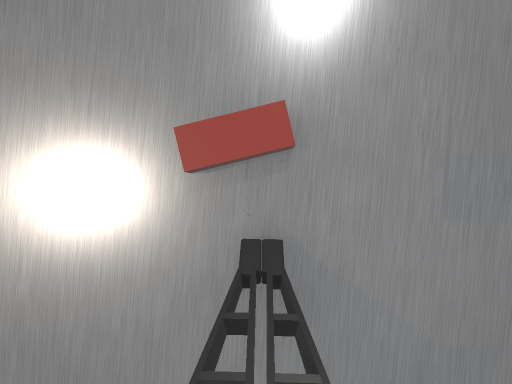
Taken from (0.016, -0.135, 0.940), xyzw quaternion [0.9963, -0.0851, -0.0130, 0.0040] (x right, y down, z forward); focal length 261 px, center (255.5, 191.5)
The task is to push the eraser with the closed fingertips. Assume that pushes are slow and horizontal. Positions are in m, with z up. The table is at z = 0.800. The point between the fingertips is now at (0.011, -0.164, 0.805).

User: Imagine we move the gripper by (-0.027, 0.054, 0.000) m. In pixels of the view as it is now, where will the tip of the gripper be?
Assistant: (193, 151)

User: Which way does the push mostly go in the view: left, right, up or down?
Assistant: up

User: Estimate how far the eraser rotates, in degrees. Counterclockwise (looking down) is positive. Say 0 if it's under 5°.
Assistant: -26
